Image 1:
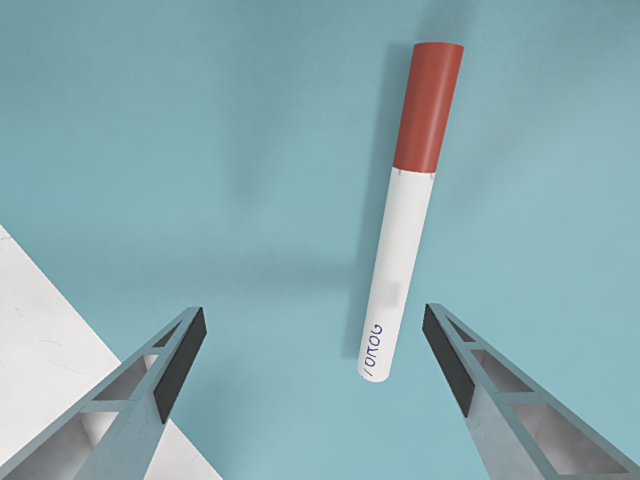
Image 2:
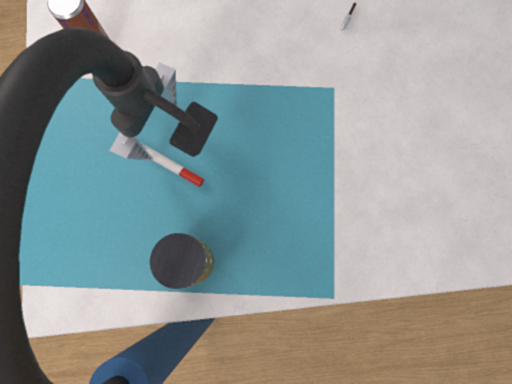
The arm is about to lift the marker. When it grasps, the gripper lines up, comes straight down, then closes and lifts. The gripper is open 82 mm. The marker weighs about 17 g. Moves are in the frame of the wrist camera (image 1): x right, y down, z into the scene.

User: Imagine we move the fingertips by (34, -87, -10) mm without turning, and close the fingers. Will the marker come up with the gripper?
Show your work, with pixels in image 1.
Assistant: Open fingertips: (293, 71) and (529, 71)
Their height above the table: 6 mm
Way in: clear.
The fingers overlap it by 10 mm from their tips.
Width at the pads: 16 mm
Once gripped, the pads press on it head-on.
Weight: about 17 g
Center of mass: (399, 240), 62 mm horizontally from the middle of where it's gripped
The pads can hold that.
Answer: Yes.
